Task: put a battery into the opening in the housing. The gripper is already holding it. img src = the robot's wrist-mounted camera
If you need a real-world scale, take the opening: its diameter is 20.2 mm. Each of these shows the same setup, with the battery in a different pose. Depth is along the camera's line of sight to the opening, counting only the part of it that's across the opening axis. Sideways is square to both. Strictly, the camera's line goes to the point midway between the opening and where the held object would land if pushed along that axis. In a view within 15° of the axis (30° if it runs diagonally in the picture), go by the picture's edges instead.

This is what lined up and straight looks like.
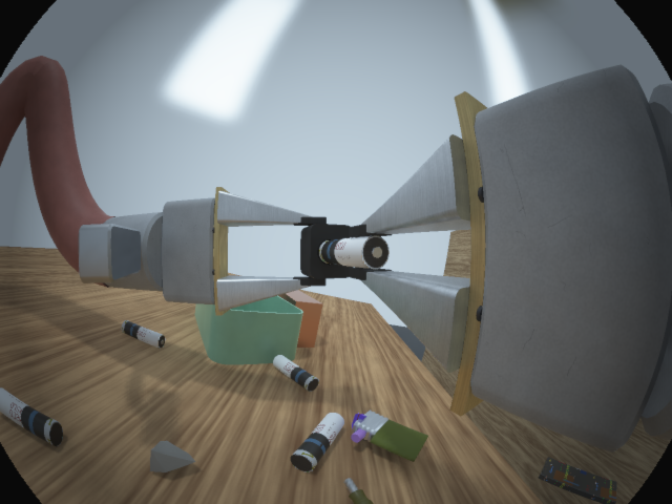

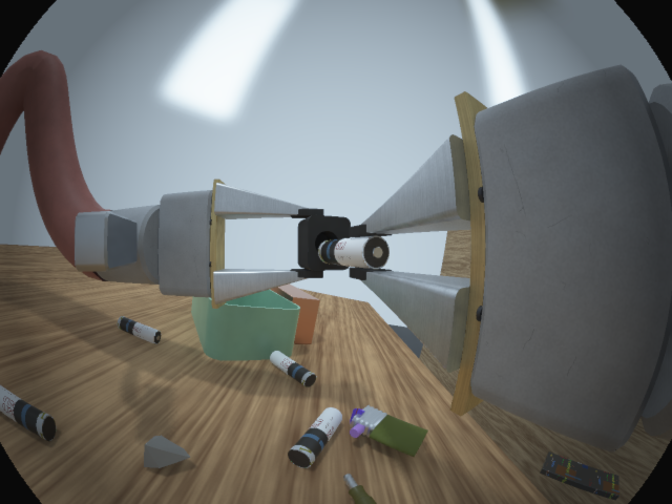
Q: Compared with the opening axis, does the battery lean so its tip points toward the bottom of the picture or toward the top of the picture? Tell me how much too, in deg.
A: 0°
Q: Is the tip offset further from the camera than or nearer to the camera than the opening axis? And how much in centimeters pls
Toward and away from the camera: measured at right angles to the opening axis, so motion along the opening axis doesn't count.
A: 0.13 cm further
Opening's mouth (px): (327,243)
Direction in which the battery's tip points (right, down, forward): [-0.42, -0.03, 0.91]

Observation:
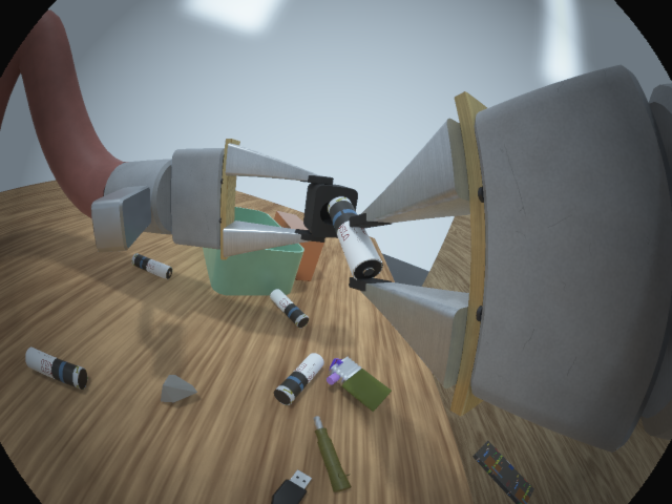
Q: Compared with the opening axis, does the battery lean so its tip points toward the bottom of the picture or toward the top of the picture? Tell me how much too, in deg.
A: 21° up
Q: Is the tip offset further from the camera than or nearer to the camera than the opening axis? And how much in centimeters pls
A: 0.33 cm nearer
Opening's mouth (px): (332,213)
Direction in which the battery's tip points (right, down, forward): [-0.23, -0.70, 0.67]

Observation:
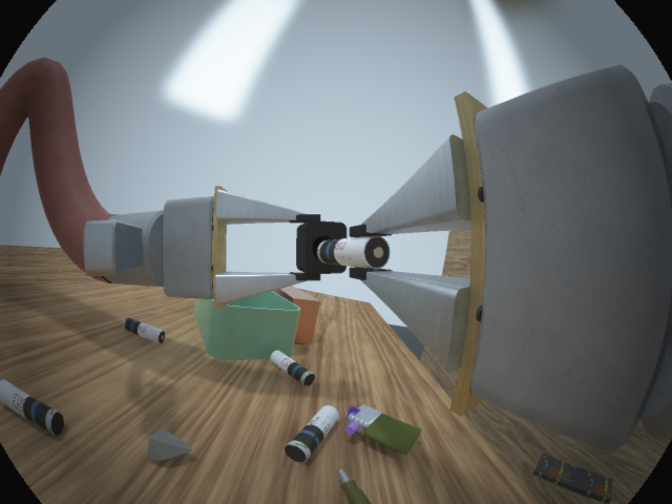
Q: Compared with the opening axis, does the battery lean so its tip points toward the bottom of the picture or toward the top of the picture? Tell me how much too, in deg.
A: 0°
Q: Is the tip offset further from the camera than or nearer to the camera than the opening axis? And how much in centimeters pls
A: 0.02 cm further
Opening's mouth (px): (323,248)
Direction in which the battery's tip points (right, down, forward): [-0.44, -0.03, 0.90]
